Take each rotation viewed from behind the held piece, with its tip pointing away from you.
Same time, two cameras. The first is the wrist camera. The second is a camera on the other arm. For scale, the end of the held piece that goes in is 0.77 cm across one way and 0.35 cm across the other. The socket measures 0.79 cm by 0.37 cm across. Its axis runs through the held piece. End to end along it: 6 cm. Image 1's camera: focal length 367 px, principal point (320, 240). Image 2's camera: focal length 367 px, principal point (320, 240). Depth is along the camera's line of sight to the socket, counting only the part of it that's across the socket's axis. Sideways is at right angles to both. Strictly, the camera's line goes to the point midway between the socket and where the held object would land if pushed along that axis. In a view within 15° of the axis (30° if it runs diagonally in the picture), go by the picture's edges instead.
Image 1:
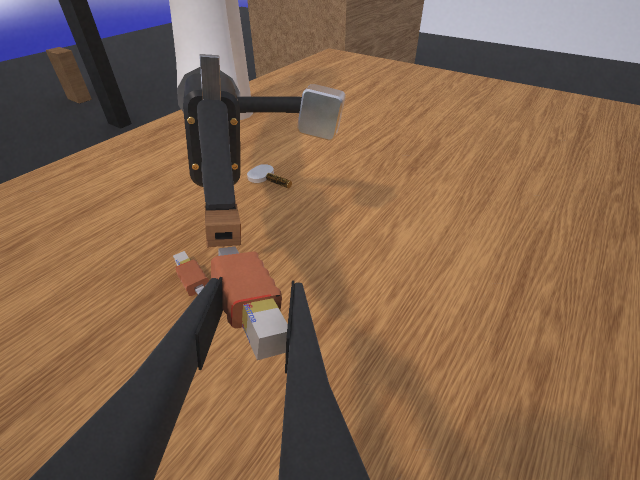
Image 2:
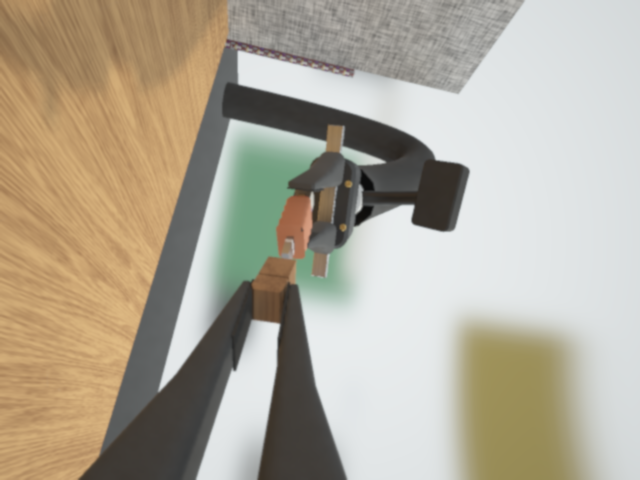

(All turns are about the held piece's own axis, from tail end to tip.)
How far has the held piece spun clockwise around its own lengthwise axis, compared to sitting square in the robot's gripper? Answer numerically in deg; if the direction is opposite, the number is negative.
5
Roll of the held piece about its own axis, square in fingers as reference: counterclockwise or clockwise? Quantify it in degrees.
Clockwise, 5°
